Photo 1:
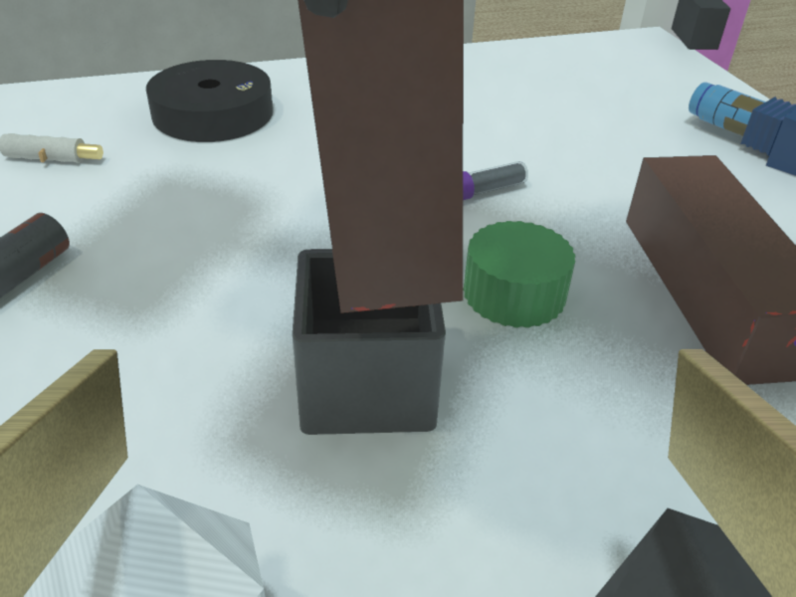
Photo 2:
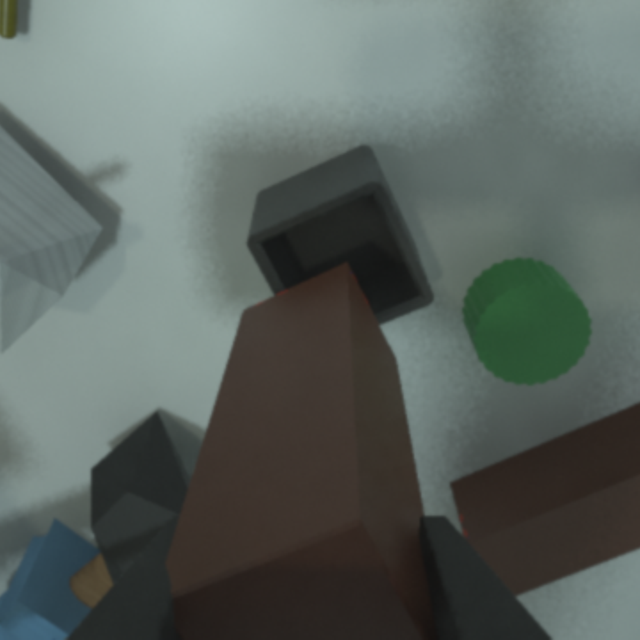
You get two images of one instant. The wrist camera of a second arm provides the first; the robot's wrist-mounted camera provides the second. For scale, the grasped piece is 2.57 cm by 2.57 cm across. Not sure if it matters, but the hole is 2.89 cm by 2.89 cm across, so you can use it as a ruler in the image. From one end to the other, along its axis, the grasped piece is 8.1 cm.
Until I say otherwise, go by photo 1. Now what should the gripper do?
Tilt the grasped piece's back end 5° to the right, pivoting on its tip. Move the grasped piece 7 mm to the left and 8 mm further from the camera. Then guide it straight in.
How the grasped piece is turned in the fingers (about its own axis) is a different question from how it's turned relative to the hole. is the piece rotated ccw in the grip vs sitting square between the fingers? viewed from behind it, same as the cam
yes
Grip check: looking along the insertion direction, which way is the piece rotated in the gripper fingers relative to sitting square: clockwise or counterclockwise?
Counterclockwise
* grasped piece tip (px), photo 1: x=397, y=270
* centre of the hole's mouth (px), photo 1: x=367, y=290
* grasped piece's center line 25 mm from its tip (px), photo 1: x=390, y=173
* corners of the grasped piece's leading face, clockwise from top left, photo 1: x=340, y=243, x=445, y=233, x=460, y=301, x=343, y=312
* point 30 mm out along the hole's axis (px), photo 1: x=368, y=183
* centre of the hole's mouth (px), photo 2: x=341, y=271
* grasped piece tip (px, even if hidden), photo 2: x=320, y=333
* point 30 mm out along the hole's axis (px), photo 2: x=348, y=336
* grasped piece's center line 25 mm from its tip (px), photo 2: x=317, y=391
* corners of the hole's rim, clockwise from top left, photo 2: x=260, y=244, x=373, y=194, x=421, y=297, x=312, y=342
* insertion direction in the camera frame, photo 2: [0.00, -0.35, 0.94]
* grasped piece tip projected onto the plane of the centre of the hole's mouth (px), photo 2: x=319, y=306
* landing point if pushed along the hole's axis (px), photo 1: x=395, y=313
